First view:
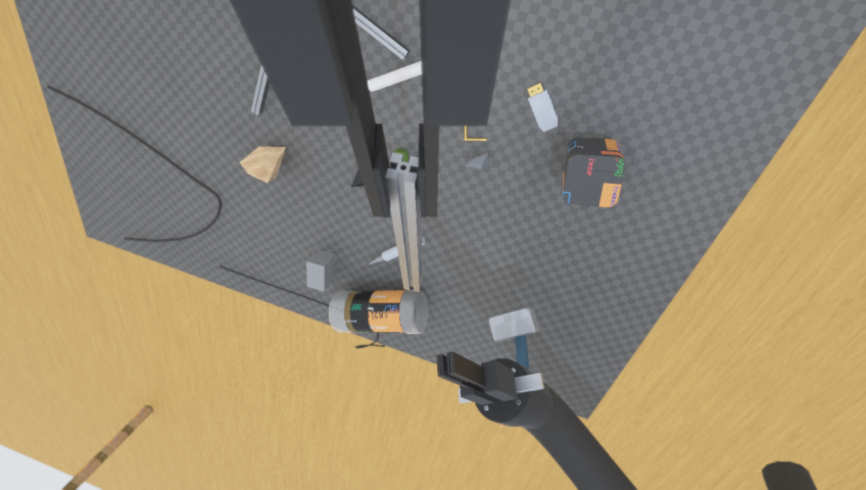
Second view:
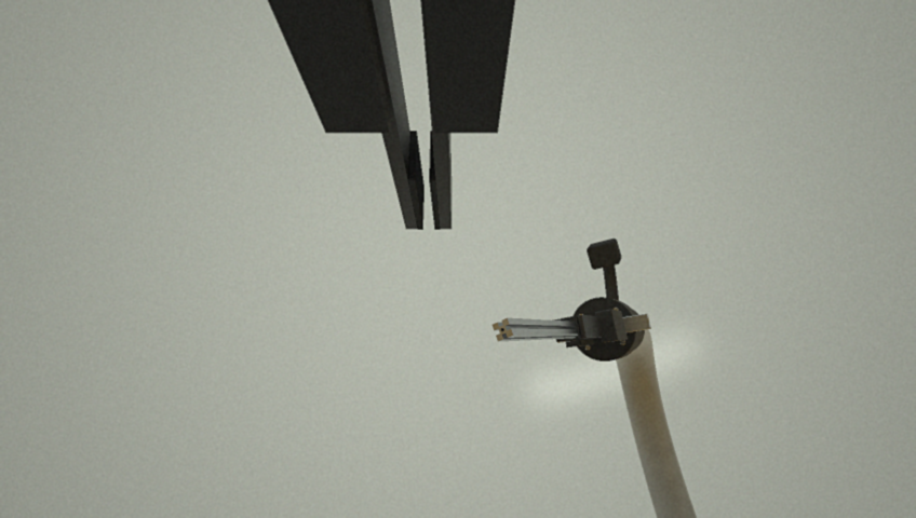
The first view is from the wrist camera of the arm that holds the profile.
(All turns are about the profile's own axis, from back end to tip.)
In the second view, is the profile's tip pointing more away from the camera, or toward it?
toward
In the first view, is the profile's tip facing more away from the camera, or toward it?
away
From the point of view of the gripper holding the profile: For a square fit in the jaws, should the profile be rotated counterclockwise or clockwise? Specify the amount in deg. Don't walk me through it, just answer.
counterclockwise, 12 degrees
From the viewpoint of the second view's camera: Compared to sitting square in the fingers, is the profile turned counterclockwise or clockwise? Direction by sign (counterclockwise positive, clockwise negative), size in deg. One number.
+12
